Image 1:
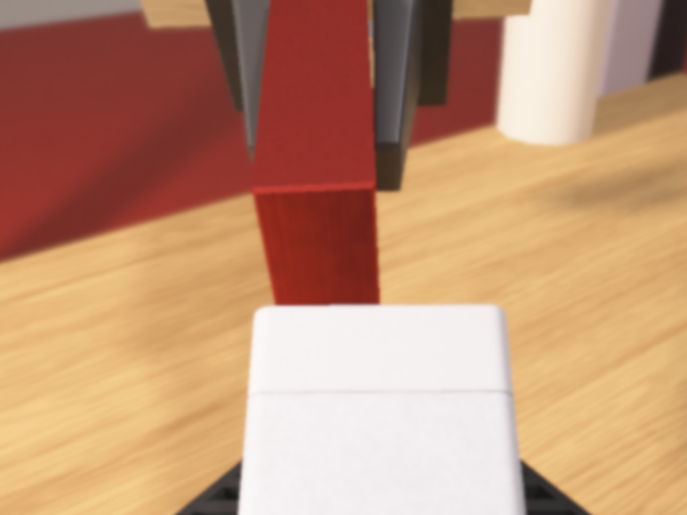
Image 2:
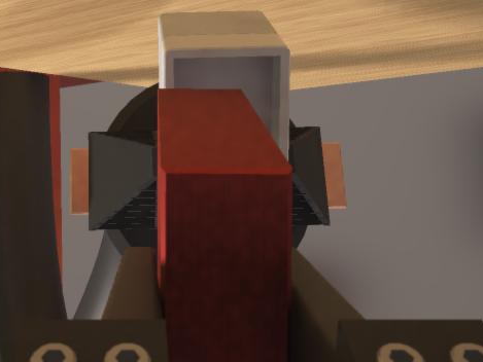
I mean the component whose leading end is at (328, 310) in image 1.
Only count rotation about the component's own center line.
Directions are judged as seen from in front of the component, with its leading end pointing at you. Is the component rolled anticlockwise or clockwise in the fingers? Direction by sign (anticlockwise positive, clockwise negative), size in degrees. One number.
-0.1

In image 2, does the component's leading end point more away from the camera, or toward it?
away
